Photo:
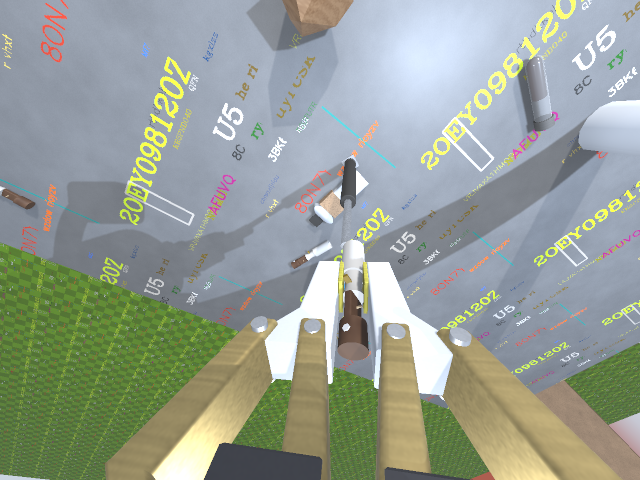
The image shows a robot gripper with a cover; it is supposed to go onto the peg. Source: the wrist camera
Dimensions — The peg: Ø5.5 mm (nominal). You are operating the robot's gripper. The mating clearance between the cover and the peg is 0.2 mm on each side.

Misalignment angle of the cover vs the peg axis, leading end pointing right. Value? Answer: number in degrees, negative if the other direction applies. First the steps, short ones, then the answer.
Leading end at (353, 248)
50 mm back along its center line: (353, 328)
If it were straight, that would be at (352, 333)
The difference has a component of 0.3 px right
At about 2.86 px/mm, that's 0.3 / 2.86 = 0.1 mm
Its tail end leans asin(0.1 / 50) = 0° that way
Final answer: 0
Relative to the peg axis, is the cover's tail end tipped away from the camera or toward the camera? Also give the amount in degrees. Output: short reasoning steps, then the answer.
If it were straight, the cover would be seen about 38° from end-on
It's seen about 34° from end-on
Its tail end leans 38 - 34 = 4° toward the camera, so its leading end points away from the camera
Final answer: Toward, 4 deg
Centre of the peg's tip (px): (345, 246)
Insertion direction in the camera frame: [0.13, -0.58, 0.80]
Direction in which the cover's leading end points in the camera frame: [0.13, -0.53, 0.84]
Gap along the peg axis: 1.6 mm
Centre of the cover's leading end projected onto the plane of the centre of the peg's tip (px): (353, 246)
